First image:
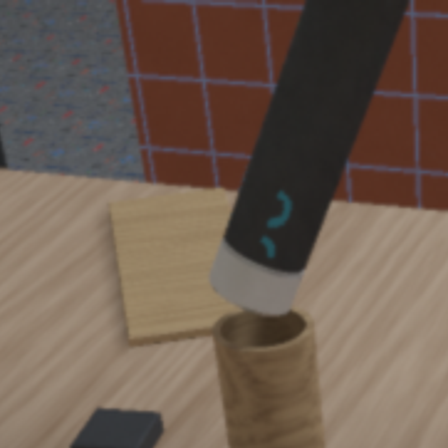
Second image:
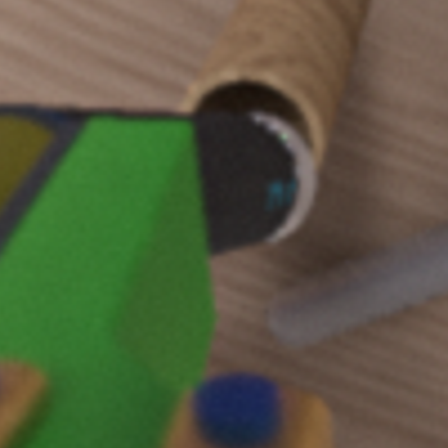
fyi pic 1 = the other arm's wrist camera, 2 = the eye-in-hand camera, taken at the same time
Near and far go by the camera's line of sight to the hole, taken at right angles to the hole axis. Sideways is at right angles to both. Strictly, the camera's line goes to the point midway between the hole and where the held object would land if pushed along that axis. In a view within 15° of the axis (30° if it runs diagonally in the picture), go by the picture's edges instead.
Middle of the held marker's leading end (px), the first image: [248, 296]
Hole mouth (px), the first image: [263, 326]
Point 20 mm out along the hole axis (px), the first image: [251, 230]
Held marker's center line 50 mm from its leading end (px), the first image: [343, 39]
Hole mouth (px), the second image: [249, 137]
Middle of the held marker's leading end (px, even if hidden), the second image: [255, 178]
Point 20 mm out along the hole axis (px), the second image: [220, 210]
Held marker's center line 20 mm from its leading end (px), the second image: [209, 183]
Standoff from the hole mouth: 8 mm
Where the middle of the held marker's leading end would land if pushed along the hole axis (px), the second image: [265, 151]
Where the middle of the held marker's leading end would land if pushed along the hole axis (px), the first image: [252, 332]
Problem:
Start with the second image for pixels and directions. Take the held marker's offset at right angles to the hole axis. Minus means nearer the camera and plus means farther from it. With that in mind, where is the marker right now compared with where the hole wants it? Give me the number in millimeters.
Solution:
+1 mm
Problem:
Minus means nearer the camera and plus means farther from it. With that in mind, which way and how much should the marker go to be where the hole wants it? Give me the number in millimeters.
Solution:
-1 mm
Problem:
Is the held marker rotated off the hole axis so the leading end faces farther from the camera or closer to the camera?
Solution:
Farther
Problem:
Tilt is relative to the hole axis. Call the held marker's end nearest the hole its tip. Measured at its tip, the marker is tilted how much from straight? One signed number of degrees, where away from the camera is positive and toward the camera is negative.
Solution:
+22°
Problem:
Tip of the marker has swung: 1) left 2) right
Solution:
2
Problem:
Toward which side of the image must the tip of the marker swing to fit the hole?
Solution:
Left
